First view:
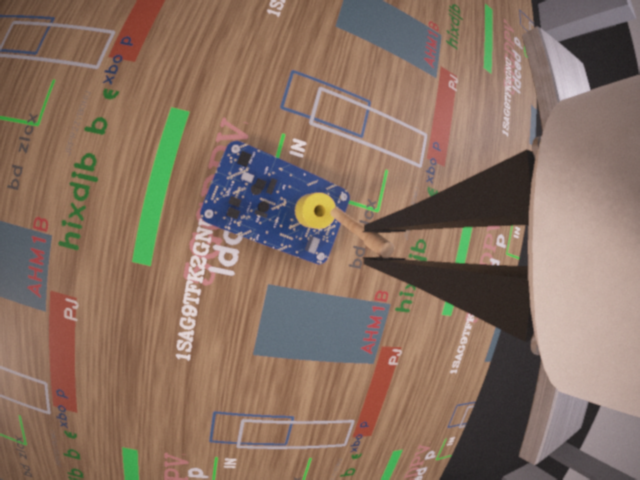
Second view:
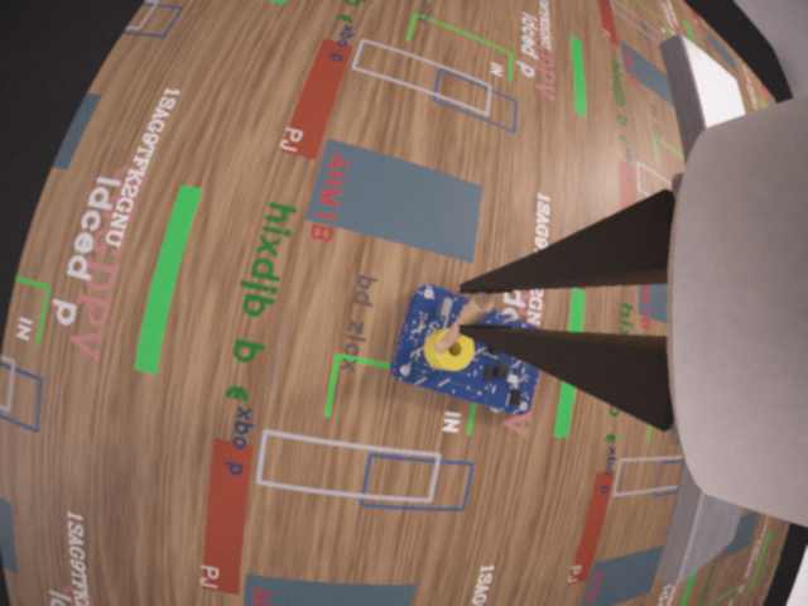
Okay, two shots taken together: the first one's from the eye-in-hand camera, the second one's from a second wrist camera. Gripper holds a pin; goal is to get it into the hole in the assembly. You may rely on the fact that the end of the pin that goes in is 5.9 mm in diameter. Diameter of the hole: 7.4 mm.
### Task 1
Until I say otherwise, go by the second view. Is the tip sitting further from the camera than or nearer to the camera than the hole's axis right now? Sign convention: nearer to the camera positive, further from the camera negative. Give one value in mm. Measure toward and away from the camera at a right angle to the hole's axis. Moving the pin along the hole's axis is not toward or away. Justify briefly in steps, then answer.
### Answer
The second view: tip at (440, 348), hole at (455, 348)
The first view: tip at (335, 212), hole at (319, 210)
Let g be the gap along the axis, d the offset away from the second view's camera, and s the offset downward in the second view
s ≈ -0.3 mm
In the second view it looks -6.9 mm out along the axis: 0.42 g + 0.91 d = -6.9
In the first view it looks 9.1 mm out along the axis: 0.36 g - 0.93 d + 0.03 s = 9.1
Solving: g = 2.6 mm, d = -8.8 mm
Answer: 8.8
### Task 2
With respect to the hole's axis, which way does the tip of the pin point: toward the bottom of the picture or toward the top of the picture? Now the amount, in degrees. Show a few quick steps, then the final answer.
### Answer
Tip at (440, 348)
50 mm back along its center line: (480, 305)
If it were straight, that would be at (494, 347)
The difference has a component of 42.2 px toward the top of the picture
At about 2.79 px/mm, that's 42.2 / 2.79 = 15.1 mm
Its tail end leans asin(15.1 / 50) = 18° that way, so its tip points toward the bottom of the picture
Answer: Down, 18 degrees
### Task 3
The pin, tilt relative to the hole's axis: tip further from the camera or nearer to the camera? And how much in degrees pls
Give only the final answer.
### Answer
Further, 5 degrees
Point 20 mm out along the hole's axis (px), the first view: (333, 211)
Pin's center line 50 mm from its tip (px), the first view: (383, 247)
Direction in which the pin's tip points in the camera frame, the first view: [-0.40, -0.39, 0.83]
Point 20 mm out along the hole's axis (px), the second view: (474, 348)
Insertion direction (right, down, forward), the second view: [-0.31, 0.11, 0.95]
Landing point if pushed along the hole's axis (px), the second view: (438, 348)
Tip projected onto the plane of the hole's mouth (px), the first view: (333, 212)
